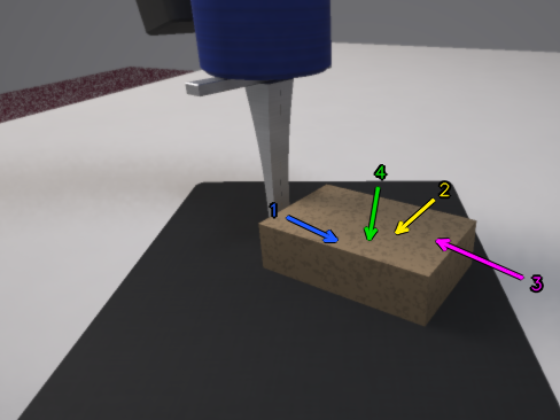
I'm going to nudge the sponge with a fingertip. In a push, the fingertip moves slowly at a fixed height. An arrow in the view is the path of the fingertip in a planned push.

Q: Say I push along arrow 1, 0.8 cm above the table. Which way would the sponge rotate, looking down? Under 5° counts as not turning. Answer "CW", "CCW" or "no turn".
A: no turn
